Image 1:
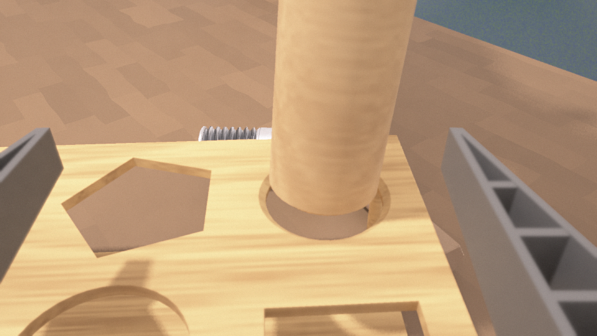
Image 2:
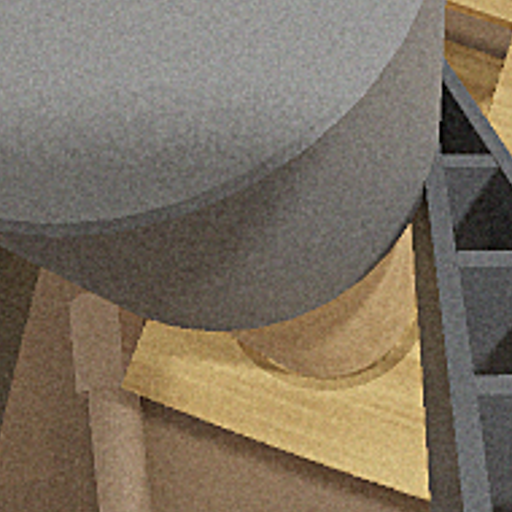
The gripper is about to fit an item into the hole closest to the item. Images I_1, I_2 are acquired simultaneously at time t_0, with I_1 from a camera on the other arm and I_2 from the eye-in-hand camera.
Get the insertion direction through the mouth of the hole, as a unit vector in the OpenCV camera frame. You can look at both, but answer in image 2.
[0.00, 0.31, 0.95]
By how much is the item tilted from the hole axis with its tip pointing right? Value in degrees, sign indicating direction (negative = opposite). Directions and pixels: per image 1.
-4
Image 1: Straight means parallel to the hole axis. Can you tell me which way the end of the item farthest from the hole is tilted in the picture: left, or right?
Right
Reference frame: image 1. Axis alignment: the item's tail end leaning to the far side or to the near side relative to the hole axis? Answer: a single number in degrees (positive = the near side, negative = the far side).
-2
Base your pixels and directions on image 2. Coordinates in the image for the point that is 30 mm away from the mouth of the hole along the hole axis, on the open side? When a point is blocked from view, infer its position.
(325, 251)
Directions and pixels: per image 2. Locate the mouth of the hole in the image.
(326, 284)
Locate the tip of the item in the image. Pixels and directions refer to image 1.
(322, 185)
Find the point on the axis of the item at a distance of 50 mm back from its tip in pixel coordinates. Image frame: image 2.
(291, 230)
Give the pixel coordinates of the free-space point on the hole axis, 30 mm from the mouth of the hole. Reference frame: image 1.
(328, 101)
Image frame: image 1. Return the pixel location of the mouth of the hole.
(324, 193)
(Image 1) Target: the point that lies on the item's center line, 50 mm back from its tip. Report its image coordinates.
(345, 10)
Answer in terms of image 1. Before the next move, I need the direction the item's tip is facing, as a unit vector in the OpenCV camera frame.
[-0.08, 0.82, 0.57]
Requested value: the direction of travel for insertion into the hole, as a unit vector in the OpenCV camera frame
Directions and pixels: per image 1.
[0.00, 0.80, 0.60]
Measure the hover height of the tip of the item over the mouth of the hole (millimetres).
2.1 mm
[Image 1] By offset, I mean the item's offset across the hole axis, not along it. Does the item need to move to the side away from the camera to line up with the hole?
No
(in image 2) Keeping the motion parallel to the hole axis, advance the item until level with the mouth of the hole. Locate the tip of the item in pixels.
(326, 291)
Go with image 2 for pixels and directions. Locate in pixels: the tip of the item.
(326, 289)
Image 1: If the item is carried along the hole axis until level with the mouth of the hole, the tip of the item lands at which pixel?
(322, 191)
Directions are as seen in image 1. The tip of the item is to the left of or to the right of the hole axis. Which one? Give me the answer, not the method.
left
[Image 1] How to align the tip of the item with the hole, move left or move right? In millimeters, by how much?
right, 0.6 mm
